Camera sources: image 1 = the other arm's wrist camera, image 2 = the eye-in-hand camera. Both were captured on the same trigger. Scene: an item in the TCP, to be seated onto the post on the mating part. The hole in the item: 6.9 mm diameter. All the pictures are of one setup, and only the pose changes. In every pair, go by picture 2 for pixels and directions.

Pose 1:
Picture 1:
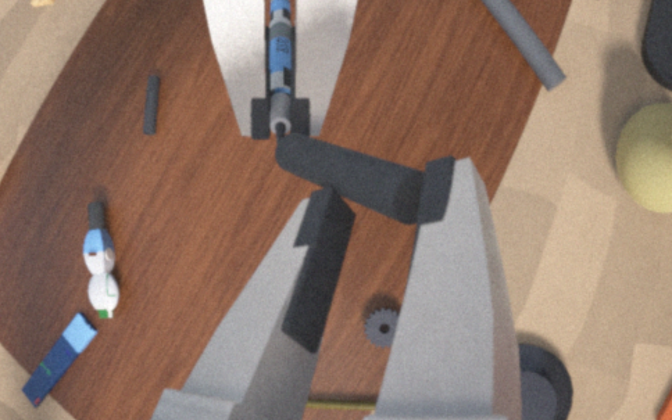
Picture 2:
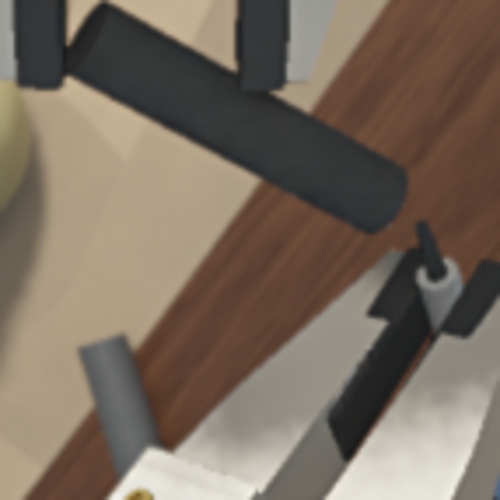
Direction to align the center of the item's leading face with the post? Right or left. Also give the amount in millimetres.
3 mm right

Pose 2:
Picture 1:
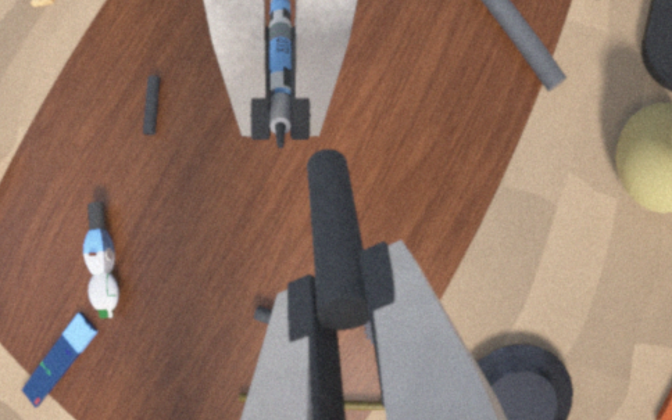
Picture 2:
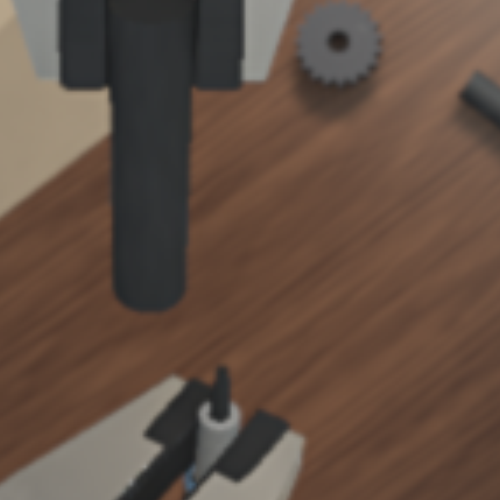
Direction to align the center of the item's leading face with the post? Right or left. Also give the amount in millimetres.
10 mm right
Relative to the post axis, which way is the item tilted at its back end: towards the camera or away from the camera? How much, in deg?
0°

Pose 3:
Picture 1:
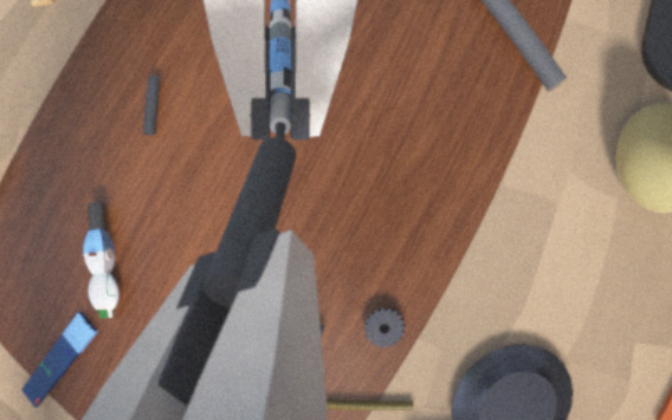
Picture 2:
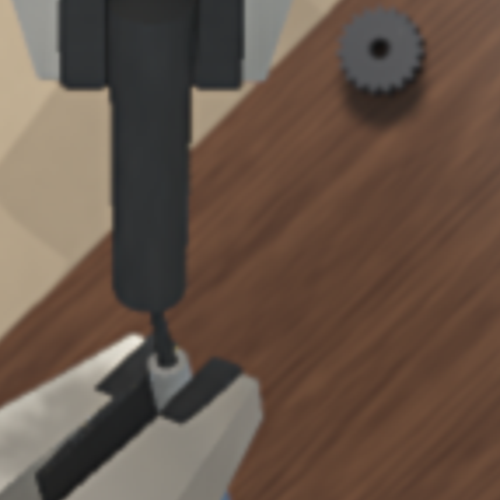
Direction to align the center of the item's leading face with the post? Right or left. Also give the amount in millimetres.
0 mm
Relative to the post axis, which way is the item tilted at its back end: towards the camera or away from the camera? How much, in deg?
7° towards

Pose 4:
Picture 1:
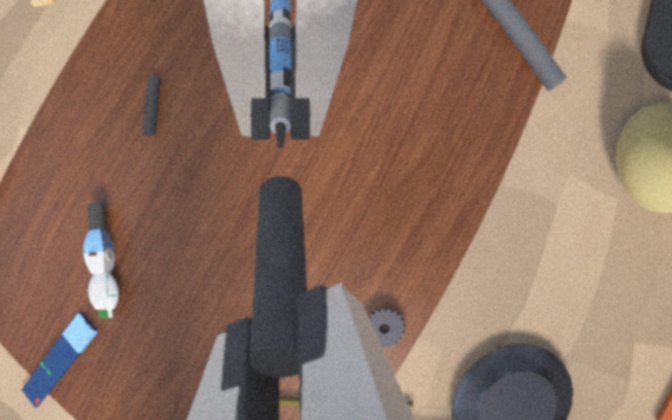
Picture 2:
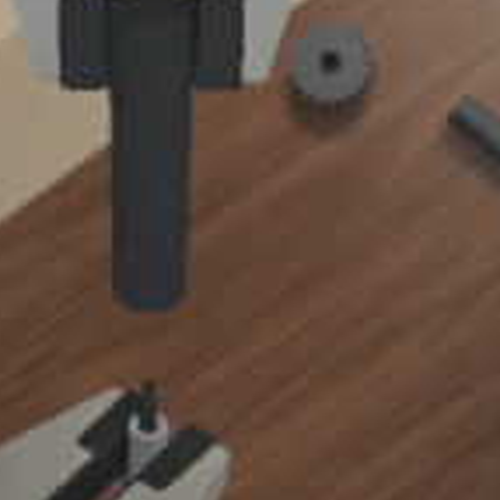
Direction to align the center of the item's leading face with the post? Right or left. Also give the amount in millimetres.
0 mm
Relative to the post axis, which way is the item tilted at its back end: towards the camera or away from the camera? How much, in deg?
0°

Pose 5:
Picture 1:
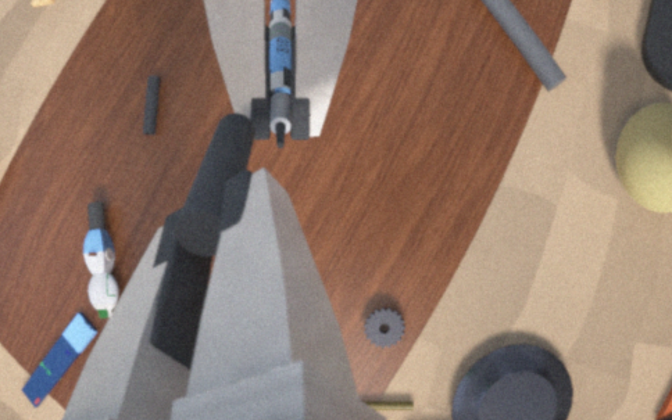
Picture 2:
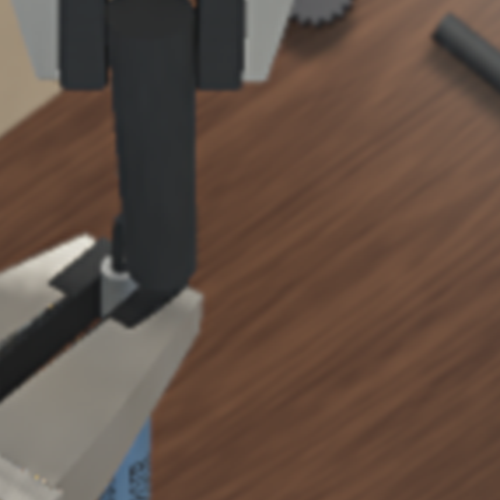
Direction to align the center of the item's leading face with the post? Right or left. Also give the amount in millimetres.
6 mm left
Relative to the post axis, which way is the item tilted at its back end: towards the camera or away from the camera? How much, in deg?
8° towards

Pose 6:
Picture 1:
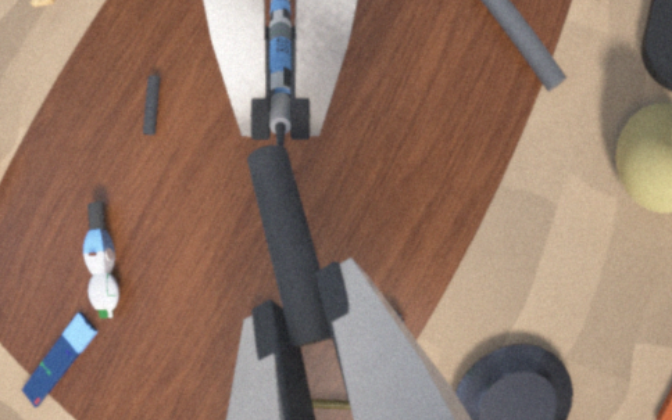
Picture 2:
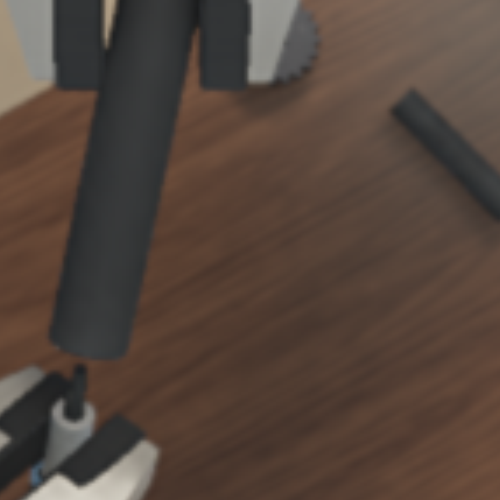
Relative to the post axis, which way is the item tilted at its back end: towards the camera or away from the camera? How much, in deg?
31° away
